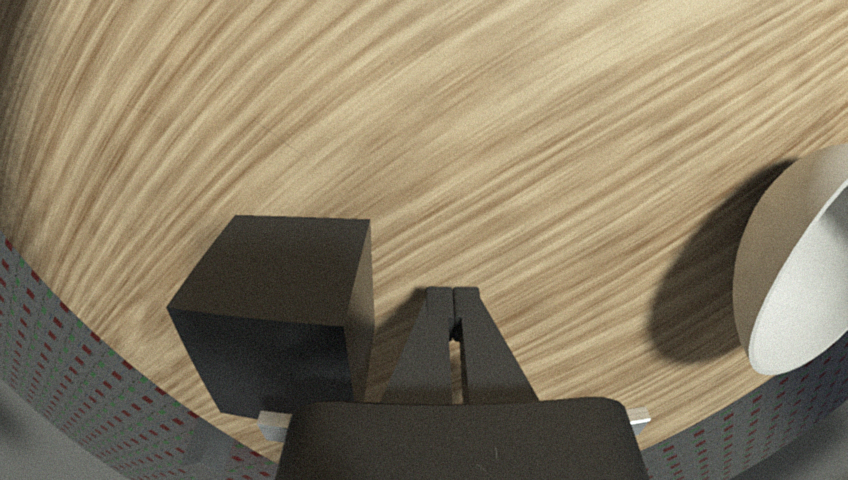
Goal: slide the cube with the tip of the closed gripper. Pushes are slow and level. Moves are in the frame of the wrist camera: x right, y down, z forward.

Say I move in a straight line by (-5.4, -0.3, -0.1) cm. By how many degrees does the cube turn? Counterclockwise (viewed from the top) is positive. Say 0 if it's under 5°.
0

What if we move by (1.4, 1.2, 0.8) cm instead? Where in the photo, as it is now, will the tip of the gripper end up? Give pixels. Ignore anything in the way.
(481, 323)
